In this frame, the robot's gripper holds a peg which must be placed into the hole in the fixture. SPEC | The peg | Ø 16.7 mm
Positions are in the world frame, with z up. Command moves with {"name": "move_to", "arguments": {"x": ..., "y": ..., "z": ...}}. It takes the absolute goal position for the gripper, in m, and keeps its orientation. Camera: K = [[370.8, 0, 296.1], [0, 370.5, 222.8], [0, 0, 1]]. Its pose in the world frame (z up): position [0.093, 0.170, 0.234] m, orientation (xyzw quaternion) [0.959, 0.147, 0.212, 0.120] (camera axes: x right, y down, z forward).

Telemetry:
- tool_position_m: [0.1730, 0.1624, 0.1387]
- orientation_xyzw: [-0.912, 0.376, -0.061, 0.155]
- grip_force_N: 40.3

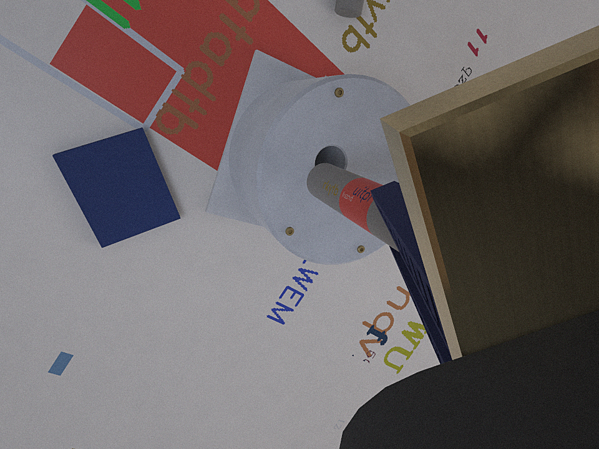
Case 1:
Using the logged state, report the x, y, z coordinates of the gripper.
[0.1730, 0.1624, 0.1387]
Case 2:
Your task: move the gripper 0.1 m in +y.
{"name": "move_to", "arguments": {"x": 0.1730, "y": 0.2624, "z": 0.1387}}
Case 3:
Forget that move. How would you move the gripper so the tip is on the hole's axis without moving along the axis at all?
{"name": "move_to", "arguments": {"x": 0.1807, "y": 0.1713, "z": 0.1387}}
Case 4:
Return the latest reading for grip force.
40.3 N
